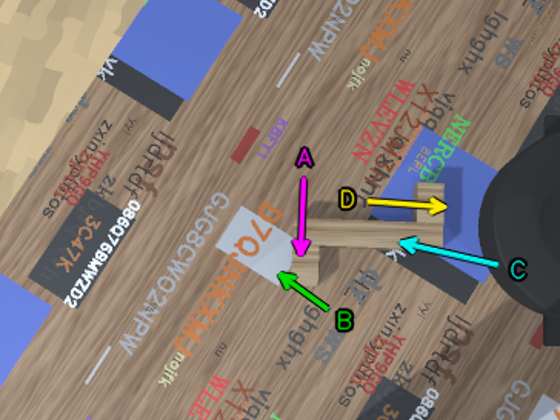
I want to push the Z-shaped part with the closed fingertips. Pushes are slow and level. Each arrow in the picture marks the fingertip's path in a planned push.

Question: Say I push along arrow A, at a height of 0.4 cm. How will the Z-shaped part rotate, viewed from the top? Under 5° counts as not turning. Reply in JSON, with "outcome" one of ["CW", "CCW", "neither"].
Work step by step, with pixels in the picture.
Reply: The push goes from (303, 179) to (300, 253).
In the picture, it goes mostly down.
The center of mass is at (367, 235).
The push's line passes left of the center of mass.
Pushing down, left of the center of mass, turns it counterclockwise.
Answer: {"outcome": "CCW"}
